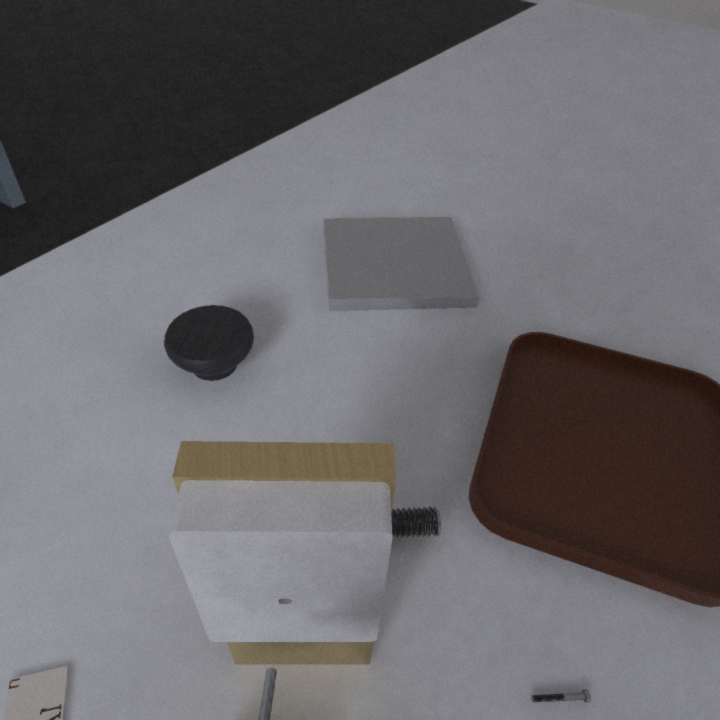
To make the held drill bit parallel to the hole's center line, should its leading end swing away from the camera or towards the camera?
towards
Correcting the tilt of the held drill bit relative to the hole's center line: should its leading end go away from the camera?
no
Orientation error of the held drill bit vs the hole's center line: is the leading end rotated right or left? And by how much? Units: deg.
3° right
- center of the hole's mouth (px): [285, 601]
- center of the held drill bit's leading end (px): [271, 671]
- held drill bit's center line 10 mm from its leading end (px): [267, 699]
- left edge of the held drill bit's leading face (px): [266, 670]
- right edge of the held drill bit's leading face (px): [277, 671]
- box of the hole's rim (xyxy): [277, 598, 292, 604]
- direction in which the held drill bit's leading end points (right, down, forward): [-0.02, -0.27, 0.96]
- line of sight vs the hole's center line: 67°
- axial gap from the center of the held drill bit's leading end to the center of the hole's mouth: 20.2 mm
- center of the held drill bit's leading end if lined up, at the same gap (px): [279, 671]
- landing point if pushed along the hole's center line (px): [277, 601]
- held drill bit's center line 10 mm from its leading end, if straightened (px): [268, 710]
